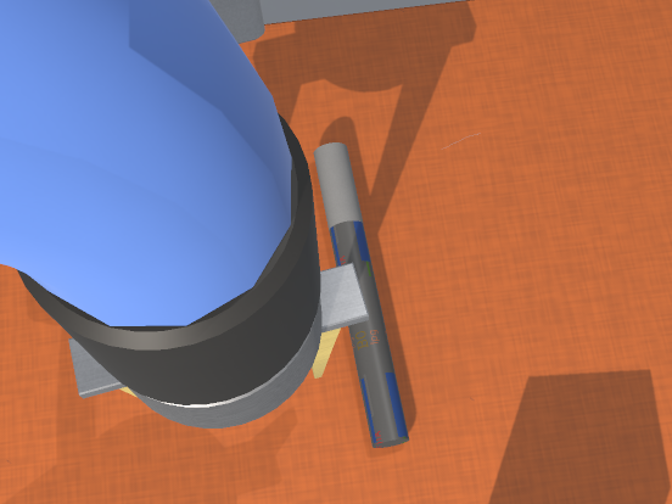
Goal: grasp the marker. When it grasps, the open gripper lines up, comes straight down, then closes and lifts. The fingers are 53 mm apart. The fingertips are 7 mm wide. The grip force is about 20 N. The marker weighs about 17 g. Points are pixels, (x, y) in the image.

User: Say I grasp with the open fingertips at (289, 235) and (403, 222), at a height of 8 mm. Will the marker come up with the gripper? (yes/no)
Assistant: yes
